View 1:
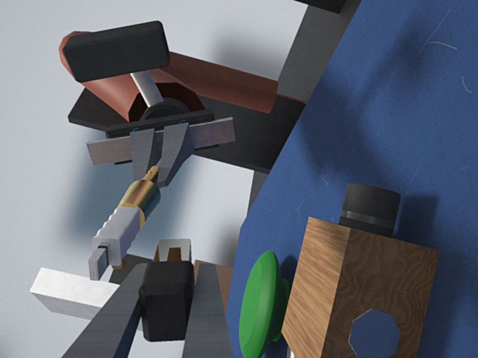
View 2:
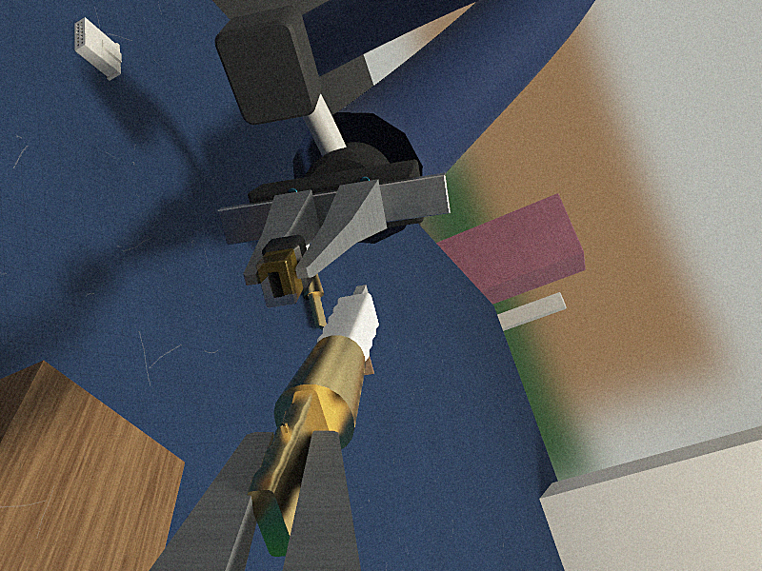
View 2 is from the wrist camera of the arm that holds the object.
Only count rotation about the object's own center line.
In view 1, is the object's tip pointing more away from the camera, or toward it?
toward

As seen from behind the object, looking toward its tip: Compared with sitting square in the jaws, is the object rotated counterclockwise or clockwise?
counterclockwise

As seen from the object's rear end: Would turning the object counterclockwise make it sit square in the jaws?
no
